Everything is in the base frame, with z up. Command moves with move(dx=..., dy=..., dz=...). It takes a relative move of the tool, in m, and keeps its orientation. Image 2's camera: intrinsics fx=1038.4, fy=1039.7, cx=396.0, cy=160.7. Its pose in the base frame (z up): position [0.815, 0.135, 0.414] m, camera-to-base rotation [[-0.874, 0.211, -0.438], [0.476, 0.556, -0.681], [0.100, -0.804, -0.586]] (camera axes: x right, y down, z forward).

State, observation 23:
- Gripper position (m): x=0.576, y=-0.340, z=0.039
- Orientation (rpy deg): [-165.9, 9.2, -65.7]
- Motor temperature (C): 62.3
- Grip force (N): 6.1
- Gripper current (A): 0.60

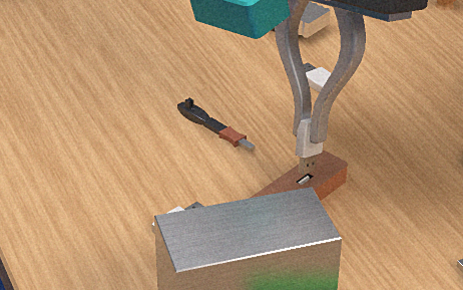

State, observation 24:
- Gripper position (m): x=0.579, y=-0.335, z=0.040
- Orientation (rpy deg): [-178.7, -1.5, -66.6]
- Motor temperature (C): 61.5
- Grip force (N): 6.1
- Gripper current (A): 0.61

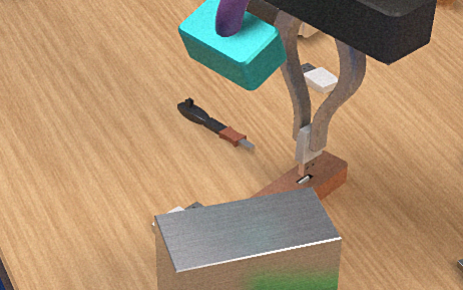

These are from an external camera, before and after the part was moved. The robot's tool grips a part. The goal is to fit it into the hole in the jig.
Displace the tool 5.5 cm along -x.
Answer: move(dx=-0.055, dy=0.000, dz=0.000)
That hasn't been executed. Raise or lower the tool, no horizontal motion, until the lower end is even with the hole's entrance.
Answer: move(dx=0.000, dy=0.000, dz=-0.005)
